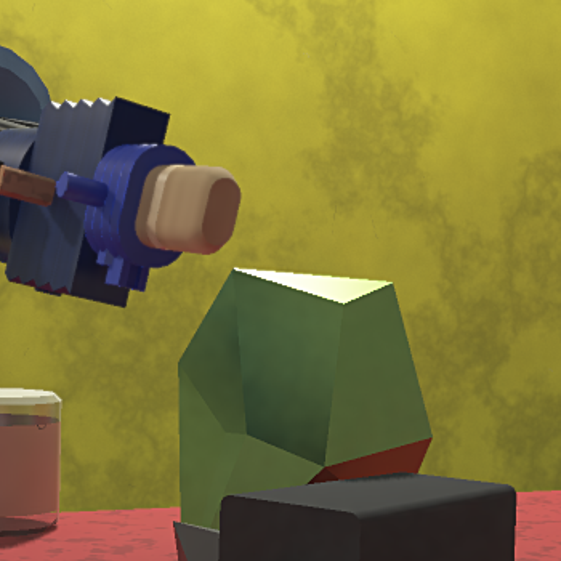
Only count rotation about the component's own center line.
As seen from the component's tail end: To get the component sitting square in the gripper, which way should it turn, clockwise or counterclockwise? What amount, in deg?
8° clockwise
